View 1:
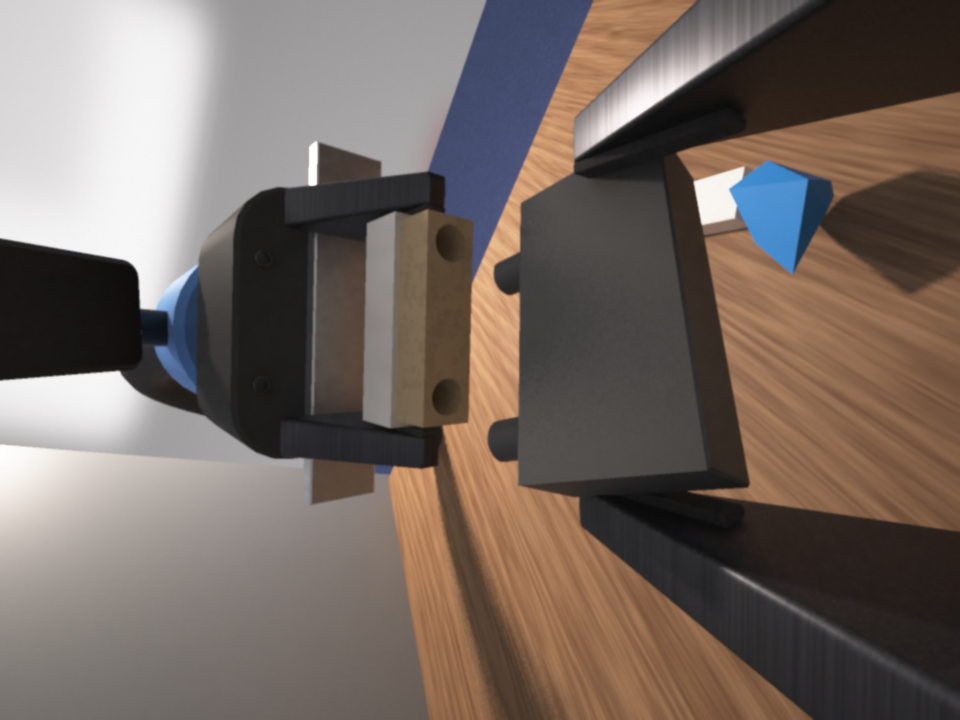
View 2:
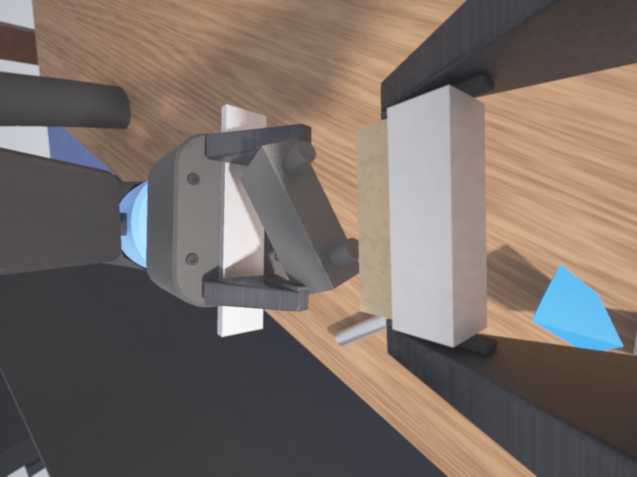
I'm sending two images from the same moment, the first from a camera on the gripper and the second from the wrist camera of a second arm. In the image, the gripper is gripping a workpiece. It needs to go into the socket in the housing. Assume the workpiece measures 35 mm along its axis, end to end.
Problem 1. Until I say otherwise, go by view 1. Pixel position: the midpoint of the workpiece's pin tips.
(501,354)

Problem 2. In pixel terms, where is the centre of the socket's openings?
(449,320)

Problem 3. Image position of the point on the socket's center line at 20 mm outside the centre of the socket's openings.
(516,316)

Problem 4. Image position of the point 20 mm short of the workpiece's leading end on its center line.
(598,323)

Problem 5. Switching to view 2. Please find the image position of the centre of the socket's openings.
(373,221)

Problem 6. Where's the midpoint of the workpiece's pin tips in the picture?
(330,199)

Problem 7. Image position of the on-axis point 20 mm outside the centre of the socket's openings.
(322,222)

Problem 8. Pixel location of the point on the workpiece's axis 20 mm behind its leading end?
(300,219)

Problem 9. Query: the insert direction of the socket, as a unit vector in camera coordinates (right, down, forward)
[0.64, 0.01, -0.77]

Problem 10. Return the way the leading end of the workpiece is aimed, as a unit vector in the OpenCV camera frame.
[0.49, -0.25, -0.84]

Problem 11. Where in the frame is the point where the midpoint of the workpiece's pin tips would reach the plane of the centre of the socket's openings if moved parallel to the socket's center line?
(373,194)

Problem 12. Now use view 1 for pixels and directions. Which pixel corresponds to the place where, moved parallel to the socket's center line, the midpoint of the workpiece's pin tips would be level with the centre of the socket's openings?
(448,352)

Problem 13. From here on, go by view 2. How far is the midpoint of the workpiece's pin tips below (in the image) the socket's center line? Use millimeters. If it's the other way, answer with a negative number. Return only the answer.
-7

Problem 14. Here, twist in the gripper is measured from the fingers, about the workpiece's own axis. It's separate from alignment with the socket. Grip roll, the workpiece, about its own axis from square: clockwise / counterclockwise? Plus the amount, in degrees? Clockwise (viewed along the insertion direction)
22.7° clockwise

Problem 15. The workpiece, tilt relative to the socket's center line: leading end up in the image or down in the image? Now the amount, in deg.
16.1° up

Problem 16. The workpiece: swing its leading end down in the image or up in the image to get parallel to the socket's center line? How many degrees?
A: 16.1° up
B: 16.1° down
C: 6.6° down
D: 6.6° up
B

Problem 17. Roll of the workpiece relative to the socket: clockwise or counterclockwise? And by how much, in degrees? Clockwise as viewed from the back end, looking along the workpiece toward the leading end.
17.5° clockwise

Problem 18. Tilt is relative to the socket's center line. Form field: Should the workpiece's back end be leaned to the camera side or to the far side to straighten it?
The back end should be leaned 7.6° to the camera side.

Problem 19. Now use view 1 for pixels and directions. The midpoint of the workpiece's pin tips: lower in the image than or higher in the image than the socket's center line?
lower
